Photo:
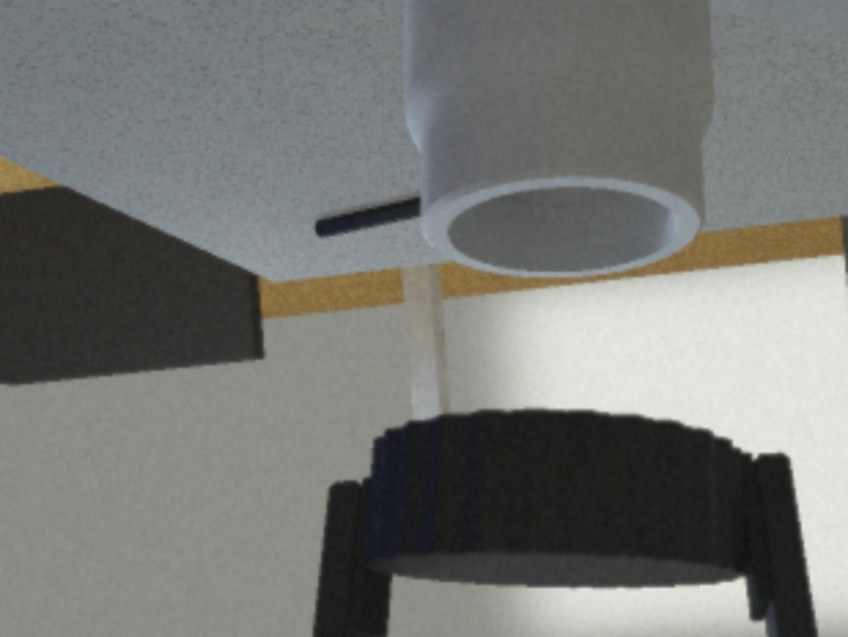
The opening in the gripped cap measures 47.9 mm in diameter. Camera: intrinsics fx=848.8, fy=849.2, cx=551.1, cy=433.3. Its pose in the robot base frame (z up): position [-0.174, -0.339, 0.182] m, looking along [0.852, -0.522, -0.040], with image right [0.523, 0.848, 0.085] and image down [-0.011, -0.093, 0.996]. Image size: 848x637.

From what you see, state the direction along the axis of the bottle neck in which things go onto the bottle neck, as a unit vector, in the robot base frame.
[0.11, 0.00, -0.99]
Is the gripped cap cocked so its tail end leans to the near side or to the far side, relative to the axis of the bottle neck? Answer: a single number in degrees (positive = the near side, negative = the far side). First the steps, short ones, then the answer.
If it were straight, the gripped cap would be seen about 84° from end-on
It's seen about 77° from end-on
Its tail end leans 84 - 77 = 7° to the near side, so its leading end points to the far side
=> +7
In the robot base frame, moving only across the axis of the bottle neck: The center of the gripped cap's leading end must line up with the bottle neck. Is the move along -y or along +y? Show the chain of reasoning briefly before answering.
Move right ≈ 2.0 mm, along [0.51, 0.86, 0.06]
Move to the far side ≈ 11.2 mm, along [0.85, -0.52, 0.09]
y: 2.0 × 0.86 + 11.2 × -0.52 = -4.1 mm
=> -y
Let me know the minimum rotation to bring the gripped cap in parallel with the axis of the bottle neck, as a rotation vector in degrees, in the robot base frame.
[1, 7, 0]
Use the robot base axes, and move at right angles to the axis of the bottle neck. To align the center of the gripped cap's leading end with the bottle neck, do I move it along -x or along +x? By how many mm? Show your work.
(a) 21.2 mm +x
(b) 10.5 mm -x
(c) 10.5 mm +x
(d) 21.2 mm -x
Move right ≈ 2.0 mm, along [0.51, 0.86, 0.06]
Move to the far side ≈ 11.2 mm, along [0.85, -0.52, 0.09]
x: 2.0 × 0.51 + 11.2 × 0.85 = 10.5 mm
=> c
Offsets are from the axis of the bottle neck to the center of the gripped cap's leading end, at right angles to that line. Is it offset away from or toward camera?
Toward
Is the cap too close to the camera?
Yes.
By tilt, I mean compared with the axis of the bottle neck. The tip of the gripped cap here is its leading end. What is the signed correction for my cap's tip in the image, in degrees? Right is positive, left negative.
-3°
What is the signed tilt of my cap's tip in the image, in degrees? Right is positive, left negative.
3°
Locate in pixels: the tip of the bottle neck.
(563, 235)
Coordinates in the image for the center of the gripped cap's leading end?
(557, 458)
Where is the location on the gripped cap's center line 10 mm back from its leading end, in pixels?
(555, 525)
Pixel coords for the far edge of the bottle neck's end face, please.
(563, 277)
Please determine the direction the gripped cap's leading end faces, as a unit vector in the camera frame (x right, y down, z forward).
[0.03, -0.97, 0.25]
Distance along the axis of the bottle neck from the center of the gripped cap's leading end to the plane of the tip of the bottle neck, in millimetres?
38.3 mm
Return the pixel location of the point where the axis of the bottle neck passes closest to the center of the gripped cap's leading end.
(570, 465)
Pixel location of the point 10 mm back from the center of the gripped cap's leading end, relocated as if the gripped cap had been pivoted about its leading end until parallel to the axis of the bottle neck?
(558, 526)
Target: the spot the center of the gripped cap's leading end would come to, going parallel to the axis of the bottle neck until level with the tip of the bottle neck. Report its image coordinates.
(549, 209)
